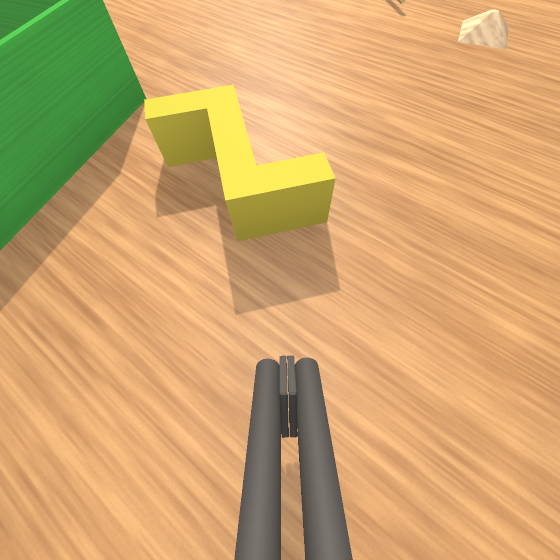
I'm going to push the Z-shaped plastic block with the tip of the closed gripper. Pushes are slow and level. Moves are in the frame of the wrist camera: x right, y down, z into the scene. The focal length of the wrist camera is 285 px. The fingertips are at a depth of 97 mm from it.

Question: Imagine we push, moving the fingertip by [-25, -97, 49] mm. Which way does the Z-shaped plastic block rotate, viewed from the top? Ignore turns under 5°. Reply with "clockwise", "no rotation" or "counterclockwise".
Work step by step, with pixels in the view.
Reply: The push goes from [287, 376] to [235, 154].
In the view, it goes mostly up.
The center of mass is at [235, 160]. Projected to the push's height, it's at [232, 149].
The push's line passes through the center of mass.
Pushing up, through the center of mass, slides it with almost no turn.
Answer: no rotation

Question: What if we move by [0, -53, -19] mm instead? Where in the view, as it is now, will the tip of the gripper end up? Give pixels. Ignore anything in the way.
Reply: [289, 205]
